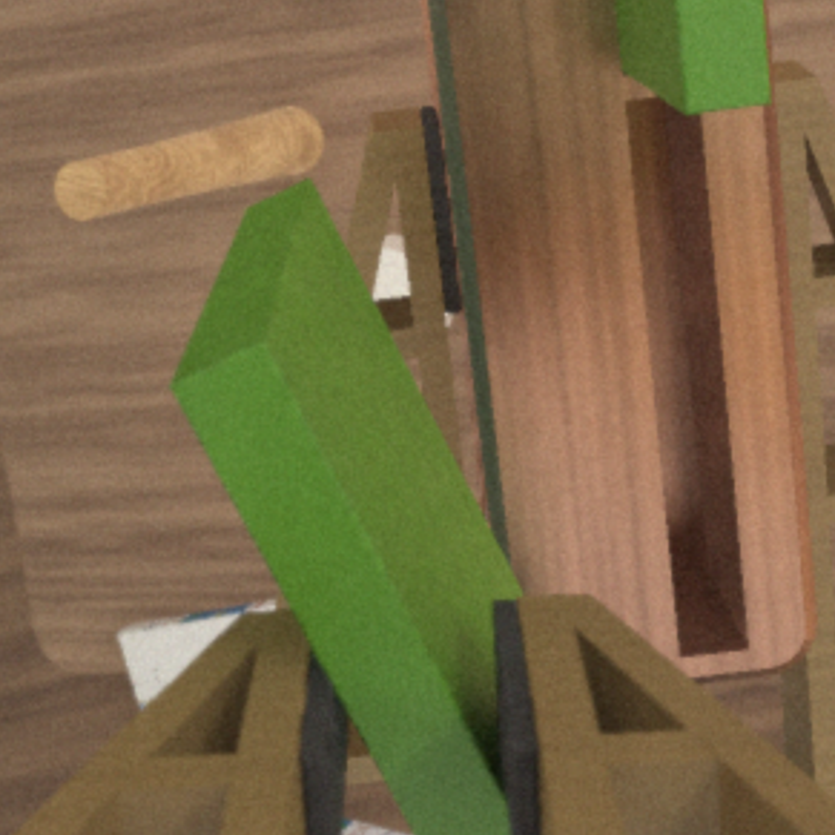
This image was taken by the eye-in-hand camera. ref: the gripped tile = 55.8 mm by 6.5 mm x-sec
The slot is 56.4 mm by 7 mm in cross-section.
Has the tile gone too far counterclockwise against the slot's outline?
Yes

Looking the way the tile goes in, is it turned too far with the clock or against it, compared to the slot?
Against it

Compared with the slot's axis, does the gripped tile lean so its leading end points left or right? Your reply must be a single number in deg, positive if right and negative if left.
1.3

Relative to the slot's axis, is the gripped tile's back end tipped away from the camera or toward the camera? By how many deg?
away, 1.2°

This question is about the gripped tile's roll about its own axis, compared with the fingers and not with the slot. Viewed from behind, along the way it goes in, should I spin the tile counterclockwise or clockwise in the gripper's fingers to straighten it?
clockwise
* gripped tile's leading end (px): [414, 454]
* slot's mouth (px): [689, 384]
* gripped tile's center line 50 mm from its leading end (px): [419, 708]
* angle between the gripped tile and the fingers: 0.0°
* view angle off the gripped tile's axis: 19.5°
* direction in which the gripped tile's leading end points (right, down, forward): [0.00, -0.23, 0.97]
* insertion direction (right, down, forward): [-0.01, -0.20, 0.98]
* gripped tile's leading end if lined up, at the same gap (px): [700, 401]
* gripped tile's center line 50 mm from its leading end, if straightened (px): [430, 689]
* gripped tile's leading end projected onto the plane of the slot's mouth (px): [412, 435]
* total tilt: 1.7°
